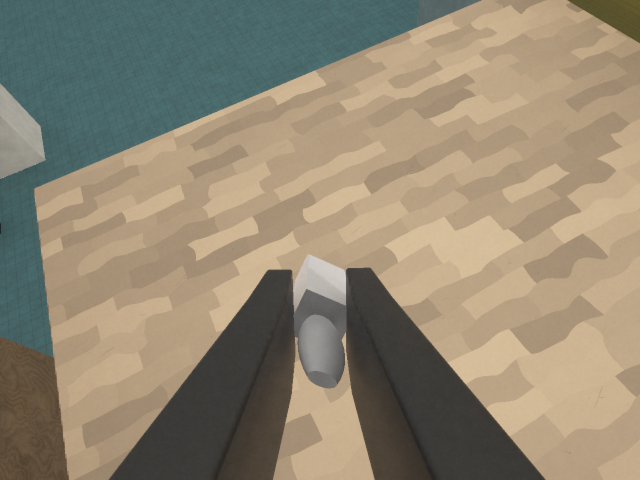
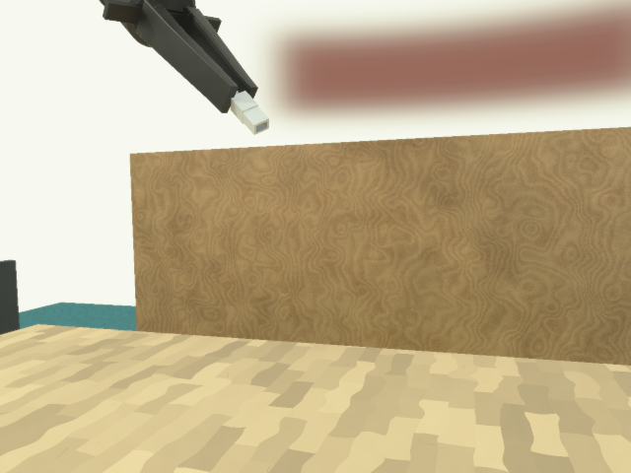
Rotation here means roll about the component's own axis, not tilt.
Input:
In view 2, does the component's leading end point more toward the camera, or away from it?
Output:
Toward

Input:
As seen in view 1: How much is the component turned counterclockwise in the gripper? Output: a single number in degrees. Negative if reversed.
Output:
-26
